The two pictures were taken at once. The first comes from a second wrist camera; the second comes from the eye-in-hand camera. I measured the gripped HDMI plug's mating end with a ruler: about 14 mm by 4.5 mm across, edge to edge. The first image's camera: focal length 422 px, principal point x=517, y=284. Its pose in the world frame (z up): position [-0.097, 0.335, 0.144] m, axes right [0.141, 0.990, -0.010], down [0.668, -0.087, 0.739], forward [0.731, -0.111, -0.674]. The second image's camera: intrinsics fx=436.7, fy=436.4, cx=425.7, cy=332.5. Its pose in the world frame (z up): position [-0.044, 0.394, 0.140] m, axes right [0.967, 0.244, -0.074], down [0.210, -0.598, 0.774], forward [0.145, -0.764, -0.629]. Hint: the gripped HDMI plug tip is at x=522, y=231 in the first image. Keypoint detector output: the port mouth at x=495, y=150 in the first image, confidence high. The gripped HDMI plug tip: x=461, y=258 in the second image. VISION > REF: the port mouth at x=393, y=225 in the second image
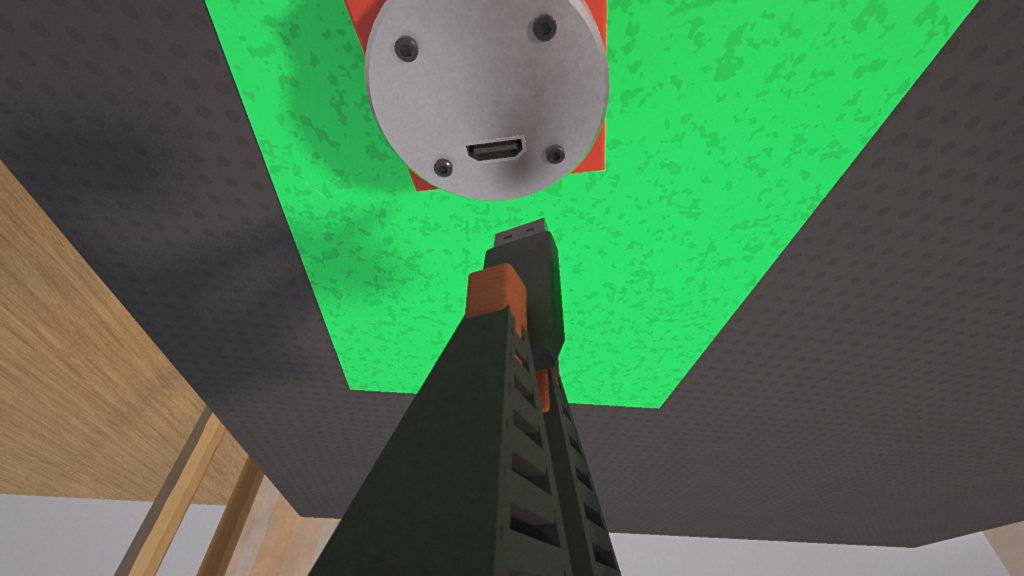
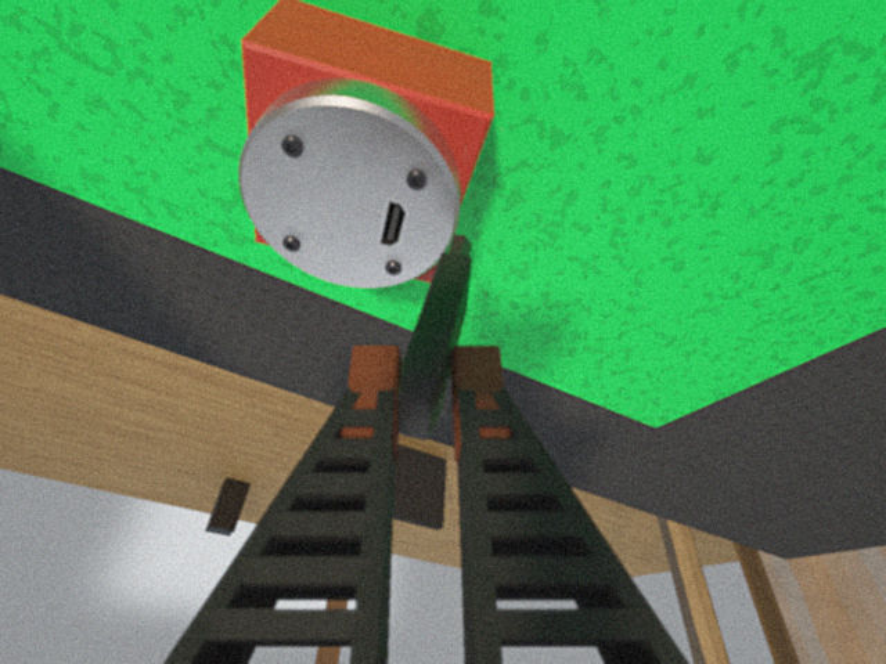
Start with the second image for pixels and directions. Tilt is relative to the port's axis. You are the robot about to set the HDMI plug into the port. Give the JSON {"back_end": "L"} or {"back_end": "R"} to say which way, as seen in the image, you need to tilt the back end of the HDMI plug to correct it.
{"back_end": "R"}

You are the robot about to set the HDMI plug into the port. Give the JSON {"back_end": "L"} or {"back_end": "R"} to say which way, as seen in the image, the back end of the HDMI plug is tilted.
{"back_end": "L"}

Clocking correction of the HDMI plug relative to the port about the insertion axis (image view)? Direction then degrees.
CW 14 deg

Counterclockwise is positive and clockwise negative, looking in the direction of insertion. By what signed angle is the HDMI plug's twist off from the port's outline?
+14°

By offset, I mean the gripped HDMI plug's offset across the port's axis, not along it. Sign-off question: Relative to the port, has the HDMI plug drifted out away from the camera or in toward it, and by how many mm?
In toward the camera, 1.9 mm

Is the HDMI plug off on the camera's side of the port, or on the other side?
the camera's side

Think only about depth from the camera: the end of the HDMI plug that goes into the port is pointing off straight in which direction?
Away from the camera
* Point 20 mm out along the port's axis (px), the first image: x=490, y=197
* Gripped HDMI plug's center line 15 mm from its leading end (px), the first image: x=521, y=264
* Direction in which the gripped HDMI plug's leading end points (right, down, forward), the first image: [0.03, -0.61, 0.79]
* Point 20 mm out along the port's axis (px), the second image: x=383, y=277
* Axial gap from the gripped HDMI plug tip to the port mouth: 12.0 mm
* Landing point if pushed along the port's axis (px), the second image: x=462, y=228
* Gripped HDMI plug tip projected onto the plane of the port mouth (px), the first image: x=522, y=204

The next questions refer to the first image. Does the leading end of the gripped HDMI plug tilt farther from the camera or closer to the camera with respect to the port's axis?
Farther

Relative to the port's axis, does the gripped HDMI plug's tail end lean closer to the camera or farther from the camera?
Closer
